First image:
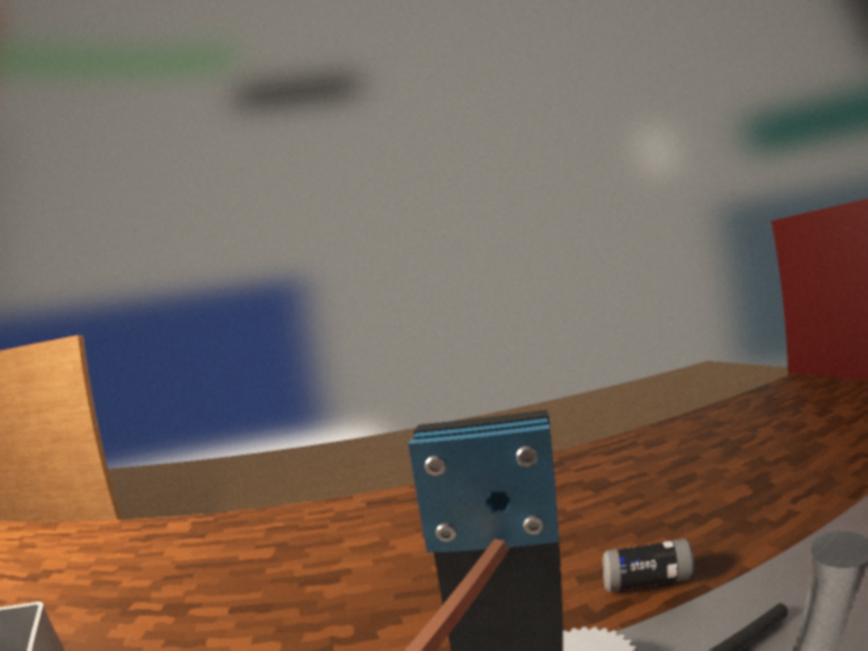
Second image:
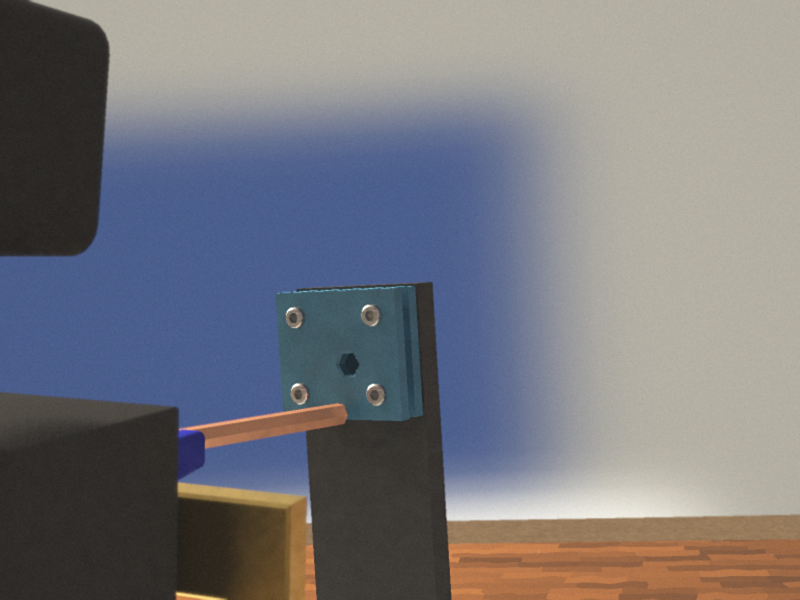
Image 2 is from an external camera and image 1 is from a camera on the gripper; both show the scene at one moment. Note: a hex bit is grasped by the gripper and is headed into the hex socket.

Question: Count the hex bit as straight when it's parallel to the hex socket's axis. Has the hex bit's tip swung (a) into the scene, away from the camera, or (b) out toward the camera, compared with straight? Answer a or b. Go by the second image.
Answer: b

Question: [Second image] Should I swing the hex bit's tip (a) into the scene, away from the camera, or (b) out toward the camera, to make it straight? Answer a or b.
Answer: a

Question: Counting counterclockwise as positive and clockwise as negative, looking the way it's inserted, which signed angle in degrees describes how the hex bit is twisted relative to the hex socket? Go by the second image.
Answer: -5°

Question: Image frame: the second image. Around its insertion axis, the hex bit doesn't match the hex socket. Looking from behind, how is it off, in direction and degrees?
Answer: Clockwise by 5°

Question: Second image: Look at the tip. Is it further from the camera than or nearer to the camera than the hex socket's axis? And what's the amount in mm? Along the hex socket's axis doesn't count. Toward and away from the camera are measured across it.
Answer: further, 2.5 mm

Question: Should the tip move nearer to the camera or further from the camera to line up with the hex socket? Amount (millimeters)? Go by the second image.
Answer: nearer, 2.5 mm
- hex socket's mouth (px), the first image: [498, 502]
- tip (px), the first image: [499, 546]
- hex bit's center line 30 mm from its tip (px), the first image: [438, 628]
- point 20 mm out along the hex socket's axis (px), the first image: [494, 546]
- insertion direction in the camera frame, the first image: [0.17, -0.05, 0.98]
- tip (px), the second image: [341, 413]
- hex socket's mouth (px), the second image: [347, 364]
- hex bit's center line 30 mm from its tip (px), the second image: [219, 434]
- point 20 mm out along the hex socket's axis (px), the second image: [290, 375]
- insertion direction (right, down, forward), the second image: [0.53, -0.06, 0.85]
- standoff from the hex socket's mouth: 2.4 mm
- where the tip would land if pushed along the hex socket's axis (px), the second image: [348, 411]
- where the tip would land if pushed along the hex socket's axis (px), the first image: [500, 541]

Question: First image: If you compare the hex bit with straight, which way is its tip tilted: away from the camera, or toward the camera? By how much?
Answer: Toward the camera, 3 degrees
